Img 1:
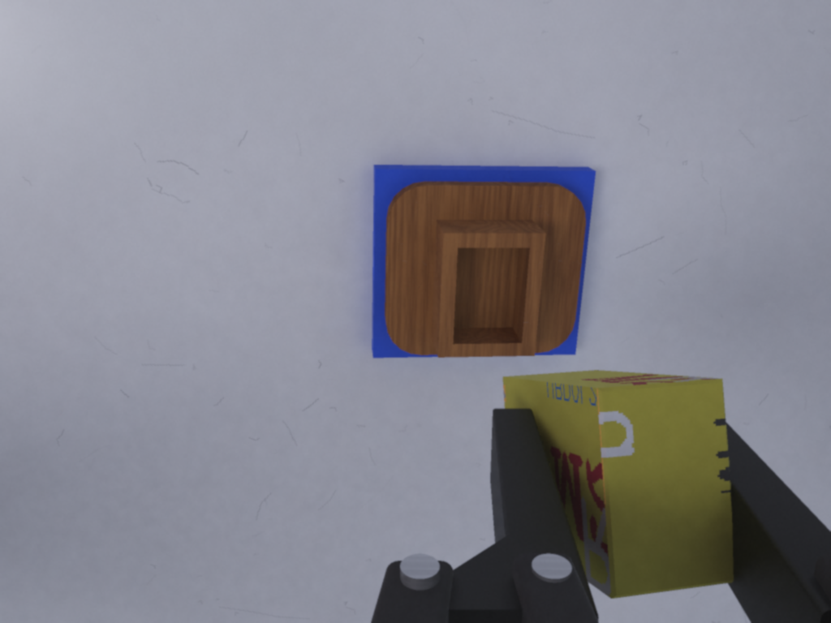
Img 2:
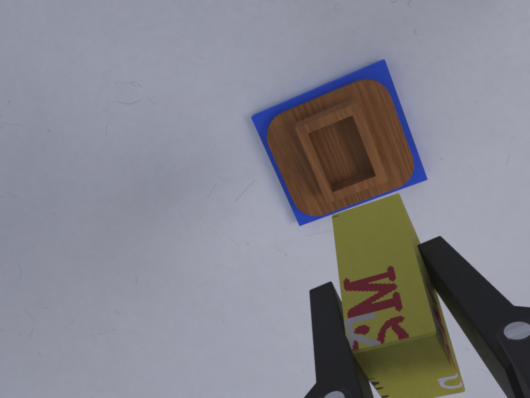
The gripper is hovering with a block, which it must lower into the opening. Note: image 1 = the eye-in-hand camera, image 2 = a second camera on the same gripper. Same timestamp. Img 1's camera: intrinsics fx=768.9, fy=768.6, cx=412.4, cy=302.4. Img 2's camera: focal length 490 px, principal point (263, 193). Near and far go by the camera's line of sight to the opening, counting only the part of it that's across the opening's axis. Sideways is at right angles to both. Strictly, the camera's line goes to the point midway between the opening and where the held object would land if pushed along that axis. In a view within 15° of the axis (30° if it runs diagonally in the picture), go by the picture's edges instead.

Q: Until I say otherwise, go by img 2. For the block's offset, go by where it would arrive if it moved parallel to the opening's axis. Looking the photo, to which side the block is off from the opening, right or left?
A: Right

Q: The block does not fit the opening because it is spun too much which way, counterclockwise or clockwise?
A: counterclockwise

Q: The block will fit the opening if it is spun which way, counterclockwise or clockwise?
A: clockwise

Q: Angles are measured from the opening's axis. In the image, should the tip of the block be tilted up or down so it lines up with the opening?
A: down

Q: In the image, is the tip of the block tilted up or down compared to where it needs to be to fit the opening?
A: up

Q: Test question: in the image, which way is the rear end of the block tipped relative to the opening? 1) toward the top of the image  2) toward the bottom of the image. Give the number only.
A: 2

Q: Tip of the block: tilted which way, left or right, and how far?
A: 5° to the left

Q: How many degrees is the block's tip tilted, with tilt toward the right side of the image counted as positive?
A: -5°

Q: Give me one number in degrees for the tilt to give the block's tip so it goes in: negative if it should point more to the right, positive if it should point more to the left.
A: -5°
